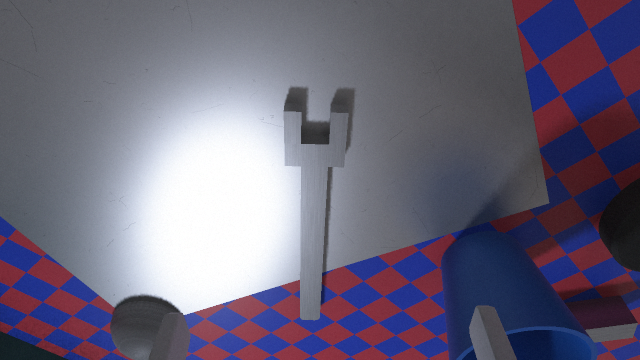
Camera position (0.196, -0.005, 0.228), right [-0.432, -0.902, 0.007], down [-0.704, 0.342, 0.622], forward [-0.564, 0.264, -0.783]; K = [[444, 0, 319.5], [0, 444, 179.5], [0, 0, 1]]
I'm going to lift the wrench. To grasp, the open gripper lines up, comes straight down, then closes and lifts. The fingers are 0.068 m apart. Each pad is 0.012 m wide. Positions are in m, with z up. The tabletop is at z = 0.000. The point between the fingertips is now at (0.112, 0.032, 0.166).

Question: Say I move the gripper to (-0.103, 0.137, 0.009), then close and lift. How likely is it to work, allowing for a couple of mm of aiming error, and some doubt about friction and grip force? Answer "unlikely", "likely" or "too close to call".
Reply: unlikely
